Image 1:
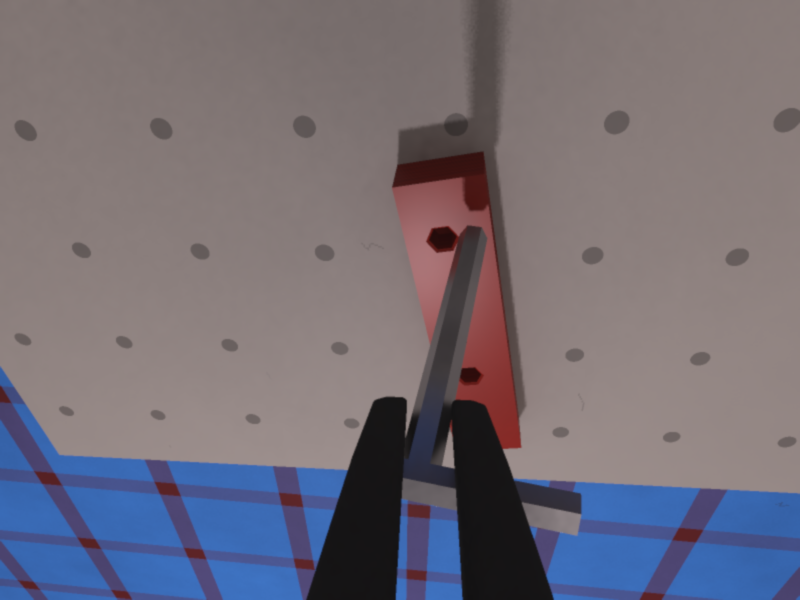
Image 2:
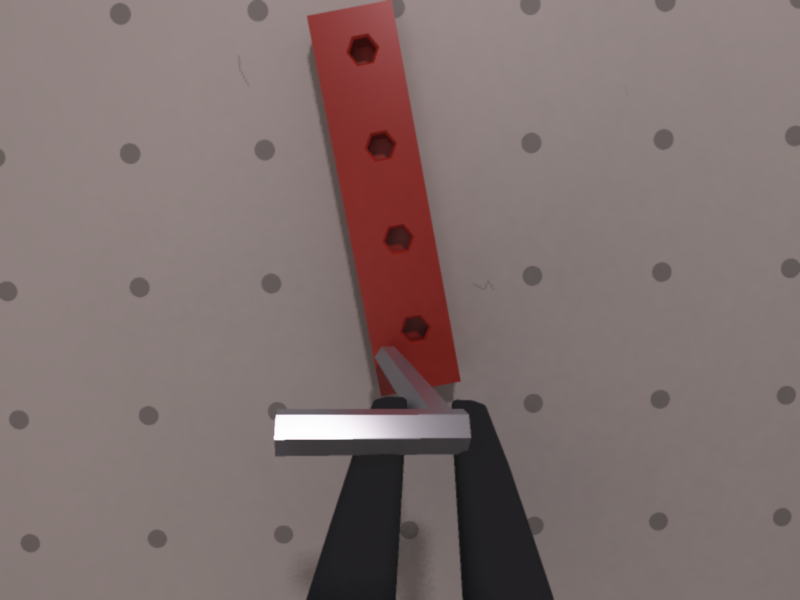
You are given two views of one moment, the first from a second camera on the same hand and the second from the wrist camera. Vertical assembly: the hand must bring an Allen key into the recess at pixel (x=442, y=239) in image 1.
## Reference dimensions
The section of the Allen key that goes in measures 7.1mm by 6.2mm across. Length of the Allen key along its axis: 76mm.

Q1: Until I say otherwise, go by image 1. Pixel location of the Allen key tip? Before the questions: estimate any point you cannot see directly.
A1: (473, 235)

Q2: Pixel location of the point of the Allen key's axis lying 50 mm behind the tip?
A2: (440, 379)

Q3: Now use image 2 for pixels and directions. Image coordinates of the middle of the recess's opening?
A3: (415, 329)

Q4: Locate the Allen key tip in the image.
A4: (387, 357)

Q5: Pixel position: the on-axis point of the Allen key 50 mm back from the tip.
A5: (418, 398)

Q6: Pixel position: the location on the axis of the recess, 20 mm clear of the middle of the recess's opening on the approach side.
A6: (418, 341)

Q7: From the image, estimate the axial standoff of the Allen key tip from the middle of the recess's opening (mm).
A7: 7.8 mm

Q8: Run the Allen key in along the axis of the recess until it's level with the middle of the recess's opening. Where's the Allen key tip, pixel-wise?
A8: (387, 352)

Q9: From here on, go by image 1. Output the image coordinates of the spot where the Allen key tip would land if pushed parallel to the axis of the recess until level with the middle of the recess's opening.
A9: (473, 219)

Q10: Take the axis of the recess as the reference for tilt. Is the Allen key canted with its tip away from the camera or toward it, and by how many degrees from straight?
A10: Tip toward the camera, 2°

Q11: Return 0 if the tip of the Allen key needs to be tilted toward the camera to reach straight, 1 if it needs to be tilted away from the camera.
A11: 1

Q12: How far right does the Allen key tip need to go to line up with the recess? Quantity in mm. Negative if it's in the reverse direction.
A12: -8.1

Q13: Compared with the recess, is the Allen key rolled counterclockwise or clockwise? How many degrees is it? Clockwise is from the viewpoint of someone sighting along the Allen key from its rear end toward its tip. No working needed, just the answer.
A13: clockwise, 13°

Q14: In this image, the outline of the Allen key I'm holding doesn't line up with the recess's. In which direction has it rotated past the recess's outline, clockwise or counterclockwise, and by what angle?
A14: Clockwise, 13°.

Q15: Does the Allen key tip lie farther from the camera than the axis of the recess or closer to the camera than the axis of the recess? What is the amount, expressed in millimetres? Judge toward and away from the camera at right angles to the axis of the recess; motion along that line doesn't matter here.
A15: closer, 6.5 mm

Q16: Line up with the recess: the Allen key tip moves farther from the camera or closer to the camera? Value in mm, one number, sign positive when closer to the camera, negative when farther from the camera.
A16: -6.5

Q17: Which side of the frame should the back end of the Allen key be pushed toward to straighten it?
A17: Right

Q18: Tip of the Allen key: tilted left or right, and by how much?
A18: Right by 7°
